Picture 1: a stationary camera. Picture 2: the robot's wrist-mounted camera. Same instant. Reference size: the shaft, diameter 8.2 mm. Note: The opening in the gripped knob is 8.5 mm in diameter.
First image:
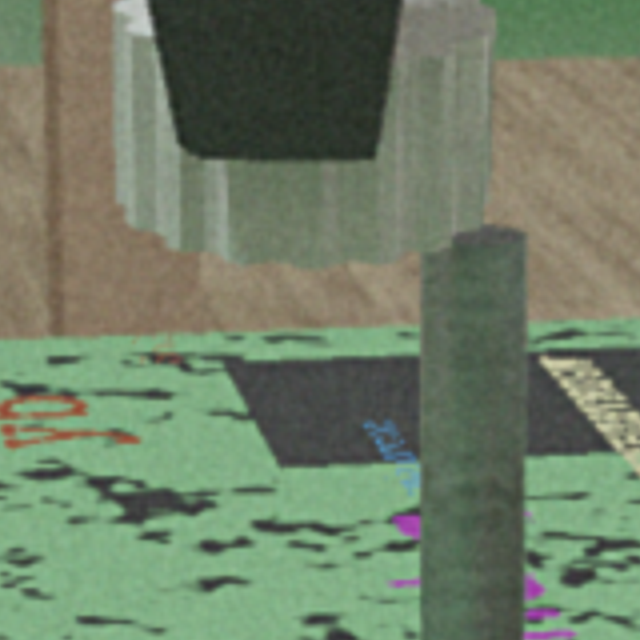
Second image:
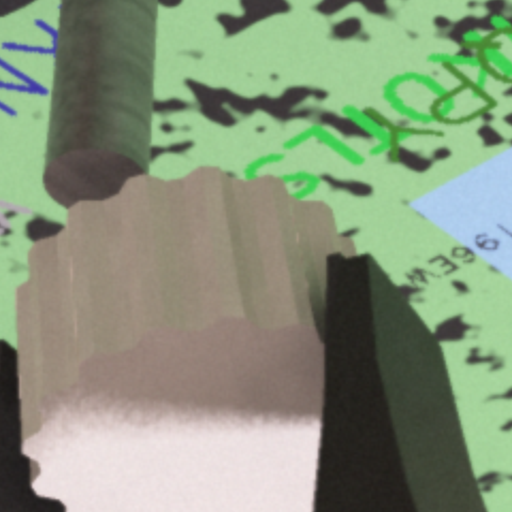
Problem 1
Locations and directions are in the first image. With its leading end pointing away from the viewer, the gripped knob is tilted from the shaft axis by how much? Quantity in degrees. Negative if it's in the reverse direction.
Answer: 10
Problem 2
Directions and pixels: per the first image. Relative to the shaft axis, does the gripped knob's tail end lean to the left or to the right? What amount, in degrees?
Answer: Right, 1°
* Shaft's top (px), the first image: (474, 234)
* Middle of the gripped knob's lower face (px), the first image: (304, 199)
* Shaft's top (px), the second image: (95, 182)
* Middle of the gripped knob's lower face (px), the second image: (189, 291)
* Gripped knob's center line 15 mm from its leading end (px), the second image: (211, 438)
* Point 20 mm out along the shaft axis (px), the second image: (78, 404)
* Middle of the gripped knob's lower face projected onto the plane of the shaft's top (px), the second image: (190, 265)
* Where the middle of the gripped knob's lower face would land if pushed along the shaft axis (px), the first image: (304, 233)
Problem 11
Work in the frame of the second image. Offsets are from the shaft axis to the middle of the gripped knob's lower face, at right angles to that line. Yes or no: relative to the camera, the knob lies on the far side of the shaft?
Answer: Yes
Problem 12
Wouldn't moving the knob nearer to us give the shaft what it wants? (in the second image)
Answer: Yes
